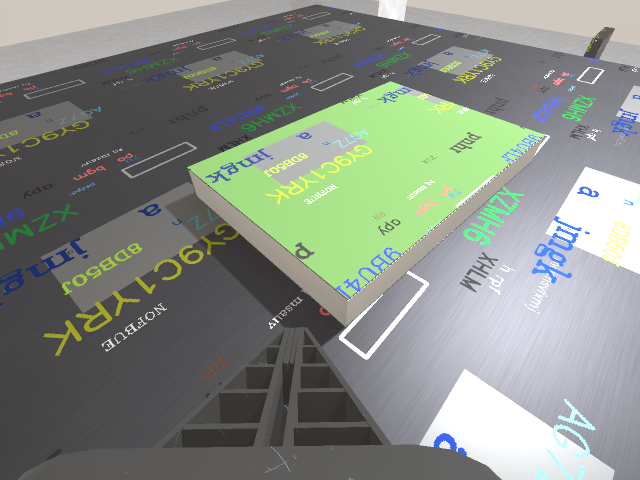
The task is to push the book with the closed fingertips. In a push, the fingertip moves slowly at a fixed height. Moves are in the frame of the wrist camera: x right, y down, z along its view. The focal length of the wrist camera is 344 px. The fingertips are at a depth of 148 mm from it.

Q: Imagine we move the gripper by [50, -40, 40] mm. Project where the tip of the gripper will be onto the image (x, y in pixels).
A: [391, 249]

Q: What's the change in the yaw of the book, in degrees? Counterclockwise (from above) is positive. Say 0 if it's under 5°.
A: 12
